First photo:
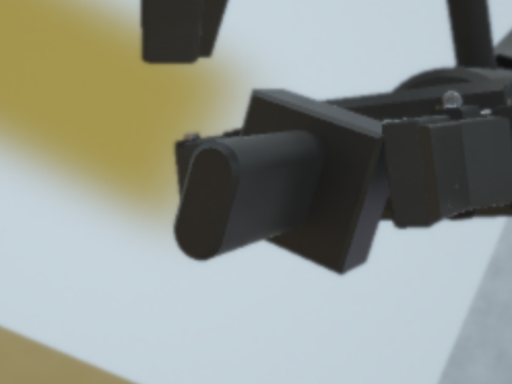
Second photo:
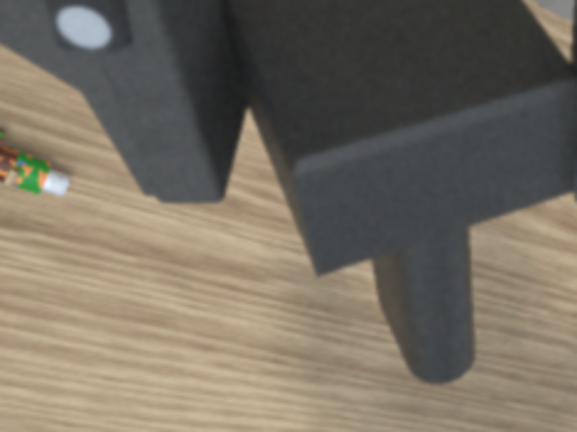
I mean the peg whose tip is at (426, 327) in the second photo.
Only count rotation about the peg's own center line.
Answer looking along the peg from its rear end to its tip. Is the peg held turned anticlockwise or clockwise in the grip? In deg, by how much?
24 degrees anticlockwise
